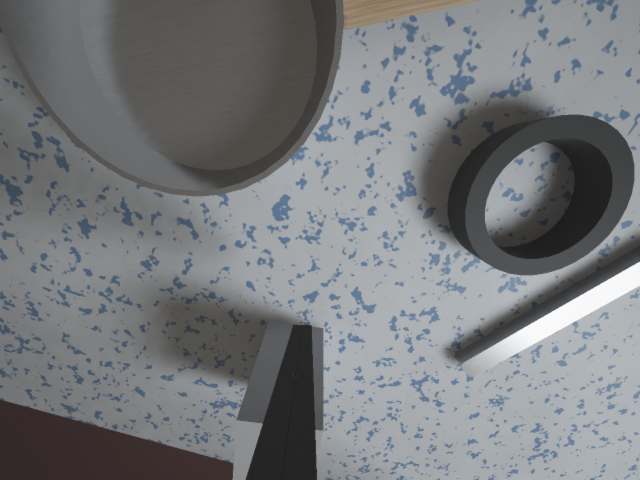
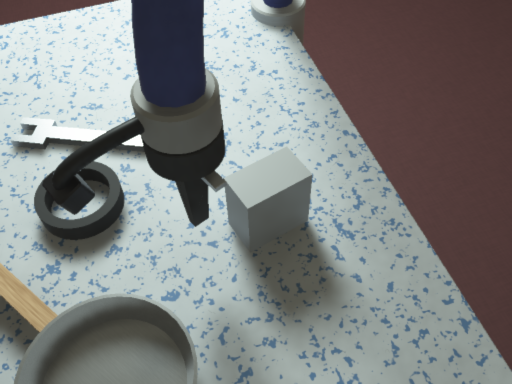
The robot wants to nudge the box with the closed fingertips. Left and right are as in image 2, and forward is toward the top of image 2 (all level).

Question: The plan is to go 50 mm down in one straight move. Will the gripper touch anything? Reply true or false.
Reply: false
